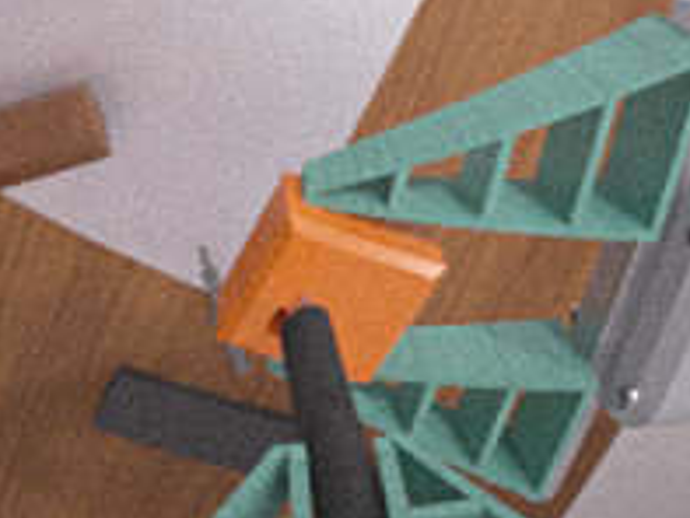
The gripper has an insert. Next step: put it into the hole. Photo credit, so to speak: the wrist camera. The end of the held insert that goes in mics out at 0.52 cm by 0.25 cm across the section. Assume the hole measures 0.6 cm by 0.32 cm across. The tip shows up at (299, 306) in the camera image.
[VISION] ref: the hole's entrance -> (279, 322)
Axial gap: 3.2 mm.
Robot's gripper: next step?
Swing the insert's rear end 5° left and 3° toward the camera, pivoting on its tip. Turn it 6° clockwise, as seen from its rear end. Shift the insert 3.1 mm left and 5.3 mm away from the camera. Then guide it straight in.

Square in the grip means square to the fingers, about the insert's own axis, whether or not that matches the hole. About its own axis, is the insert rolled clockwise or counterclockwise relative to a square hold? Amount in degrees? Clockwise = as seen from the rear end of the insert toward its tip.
Can't tell exactly from this view: somewhere between 50° clockwise and 18° clockwise. A closer look or another angle would help.

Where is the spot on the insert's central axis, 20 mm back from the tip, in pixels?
(321, 400)

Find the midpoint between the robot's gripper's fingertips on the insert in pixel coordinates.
(341, 463)

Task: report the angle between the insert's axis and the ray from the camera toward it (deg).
40°

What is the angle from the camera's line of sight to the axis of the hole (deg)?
38°

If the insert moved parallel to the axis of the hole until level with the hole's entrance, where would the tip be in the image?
(298, 294)

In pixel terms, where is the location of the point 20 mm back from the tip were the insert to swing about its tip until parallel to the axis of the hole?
(307, 397)
